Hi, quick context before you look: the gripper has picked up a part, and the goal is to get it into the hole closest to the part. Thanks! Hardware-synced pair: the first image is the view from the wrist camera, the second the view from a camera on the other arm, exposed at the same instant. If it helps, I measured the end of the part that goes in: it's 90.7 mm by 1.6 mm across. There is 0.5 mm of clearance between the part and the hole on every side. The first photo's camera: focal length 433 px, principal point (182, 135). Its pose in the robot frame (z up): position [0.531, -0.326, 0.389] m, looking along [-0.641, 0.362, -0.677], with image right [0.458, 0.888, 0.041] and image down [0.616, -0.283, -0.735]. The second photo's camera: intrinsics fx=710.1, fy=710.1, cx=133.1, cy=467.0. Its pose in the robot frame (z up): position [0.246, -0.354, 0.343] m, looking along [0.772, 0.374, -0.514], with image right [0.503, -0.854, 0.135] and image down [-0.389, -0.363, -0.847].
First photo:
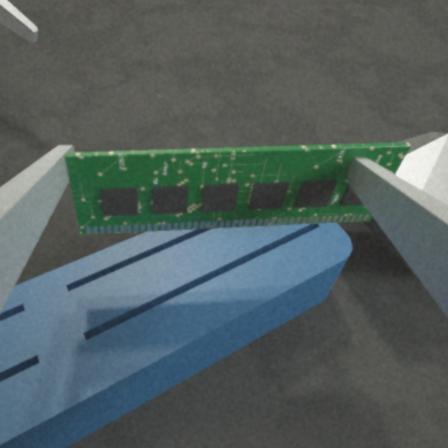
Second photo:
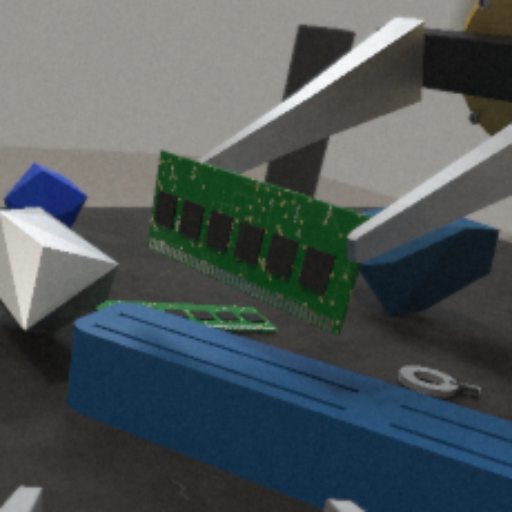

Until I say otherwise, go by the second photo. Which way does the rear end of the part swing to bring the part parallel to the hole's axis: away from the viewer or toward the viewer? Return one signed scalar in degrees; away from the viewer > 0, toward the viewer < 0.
0
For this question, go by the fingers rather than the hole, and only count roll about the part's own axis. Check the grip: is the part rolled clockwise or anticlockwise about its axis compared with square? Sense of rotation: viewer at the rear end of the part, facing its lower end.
anticlockwise
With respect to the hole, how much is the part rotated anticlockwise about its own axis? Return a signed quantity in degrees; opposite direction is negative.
-23
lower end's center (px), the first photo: (228, 226)
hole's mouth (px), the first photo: (214, 273)
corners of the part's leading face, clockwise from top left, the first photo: (88, 230), (360, 217), (362, 221), (87, 234)
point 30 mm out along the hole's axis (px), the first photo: (224, 220)
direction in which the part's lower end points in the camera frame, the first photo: [-0.04, 0.73, 0.68]
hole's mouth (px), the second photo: (231, 350)
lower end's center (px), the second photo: (231, 285)
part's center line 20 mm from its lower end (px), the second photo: (244, 224)
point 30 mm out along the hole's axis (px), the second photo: (249, 264)
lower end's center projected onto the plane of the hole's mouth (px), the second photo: (218, 348)
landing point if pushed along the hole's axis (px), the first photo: (221, 264)
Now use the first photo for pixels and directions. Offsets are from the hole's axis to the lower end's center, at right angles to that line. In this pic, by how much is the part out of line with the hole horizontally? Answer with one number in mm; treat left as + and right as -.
-1.7 mm
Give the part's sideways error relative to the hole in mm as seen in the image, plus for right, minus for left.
+1.7 mm
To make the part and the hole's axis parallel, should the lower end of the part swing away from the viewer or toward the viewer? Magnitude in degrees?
0°
